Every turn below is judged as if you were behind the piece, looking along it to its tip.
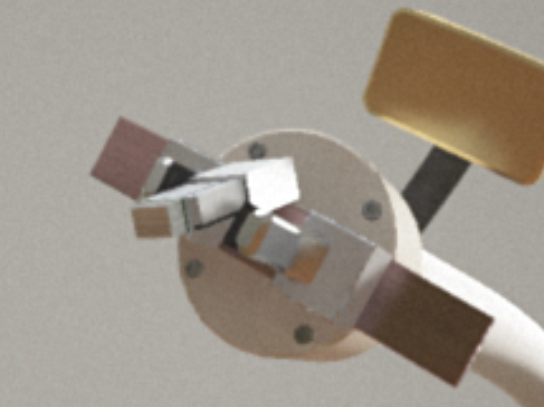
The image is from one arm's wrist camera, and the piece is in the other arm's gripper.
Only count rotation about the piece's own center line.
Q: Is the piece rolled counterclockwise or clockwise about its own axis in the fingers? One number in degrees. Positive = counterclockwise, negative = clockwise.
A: -29.6
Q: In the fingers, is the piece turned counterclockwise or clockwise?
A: Clockwise
